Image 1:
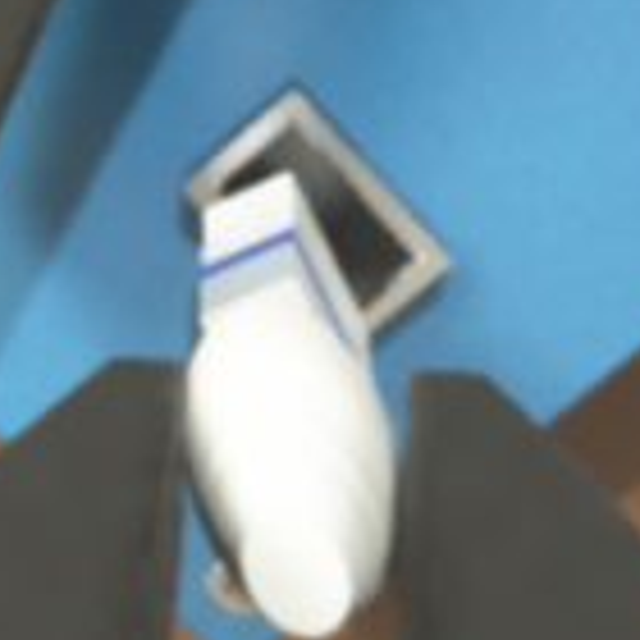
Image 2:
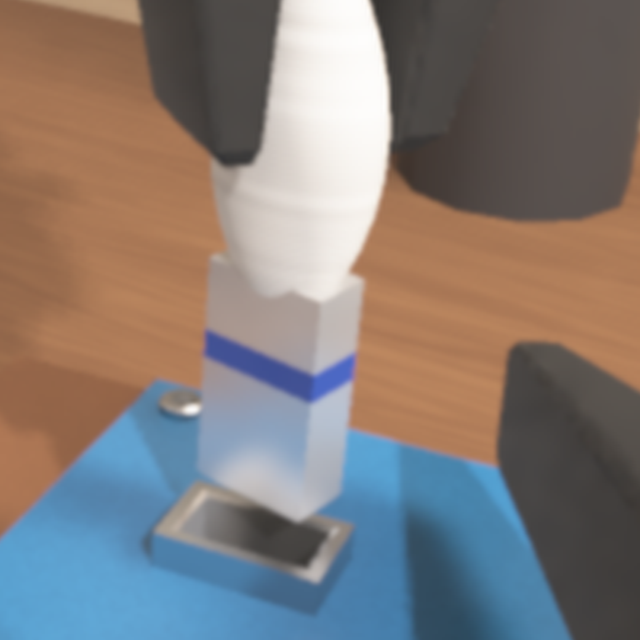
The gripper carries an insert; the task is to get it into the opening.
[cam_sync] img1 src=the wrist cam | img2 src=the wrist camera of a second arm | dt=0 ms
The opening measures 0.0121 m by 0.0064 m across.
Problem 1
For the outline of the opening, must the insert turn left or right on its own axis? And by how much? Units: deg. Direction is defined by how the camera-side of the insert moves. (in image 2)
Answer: 17° right

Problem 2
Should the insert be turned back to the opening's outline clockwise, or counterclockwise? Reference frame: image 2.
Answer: counterclockwise

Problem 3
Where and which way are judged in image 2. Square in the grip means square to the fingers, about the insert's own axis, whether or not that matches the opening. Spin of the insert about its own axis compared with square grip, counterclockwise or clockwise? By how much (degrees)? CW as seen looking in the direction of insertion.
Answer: 27° counterclockwise

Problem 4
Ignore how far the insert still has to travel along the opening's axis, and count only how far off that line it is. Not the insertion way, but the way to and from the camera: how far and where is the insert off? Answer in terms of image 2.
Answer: 2.6 mm too far from the camera
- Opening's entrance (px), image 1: [317, 225]
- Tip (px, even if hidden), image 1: [287, 267]
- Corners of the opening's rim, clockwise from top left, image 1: [217, 190], [292, 124], [417, 260], [341, 323]
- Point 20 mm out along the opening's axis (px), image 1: [324, 328]
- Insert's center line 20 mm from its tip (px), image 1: [290, 377]
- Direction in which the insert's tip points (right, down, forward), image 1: [0.04, -0.36, 0.93]
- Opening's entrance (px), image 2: [254, 528]
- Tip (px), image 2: [267, 485]
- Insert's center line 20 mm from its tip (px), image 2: [284, 281]
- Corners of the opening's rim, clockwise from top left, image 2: [205, 492], [331, 529], [306, 567], [177, 528]
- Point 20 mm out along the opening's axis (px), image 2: [270, 327]
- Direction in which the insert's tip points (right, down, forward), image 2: [-0.01, 0.88, 0.48]
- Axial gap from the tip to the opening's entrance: 3.0 mm
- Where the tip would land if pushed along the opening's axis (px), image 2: [264, 513]
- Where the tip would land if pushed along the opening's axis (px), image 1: [286, 253]

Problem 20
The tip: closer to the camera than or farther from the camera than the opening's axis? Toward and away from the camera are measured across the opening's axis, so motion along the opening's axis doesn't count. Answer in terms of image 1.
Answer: Farther

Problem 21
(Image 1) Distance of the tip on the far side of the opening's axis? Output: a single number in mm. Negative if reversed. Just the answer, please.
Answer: 1.8
